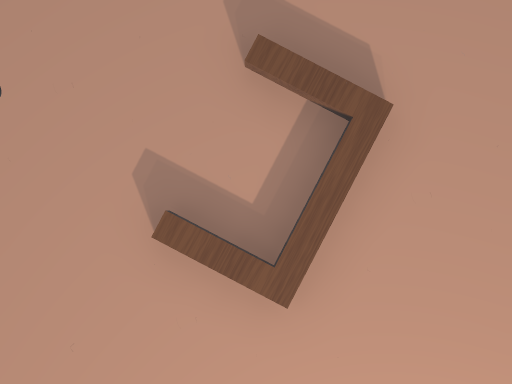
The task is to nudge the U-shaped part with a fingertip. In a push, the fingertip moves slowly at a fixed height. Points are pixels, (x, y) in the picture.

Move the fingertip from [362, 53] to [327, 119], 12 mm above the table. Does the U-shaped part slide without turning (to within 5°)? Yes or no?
Yes
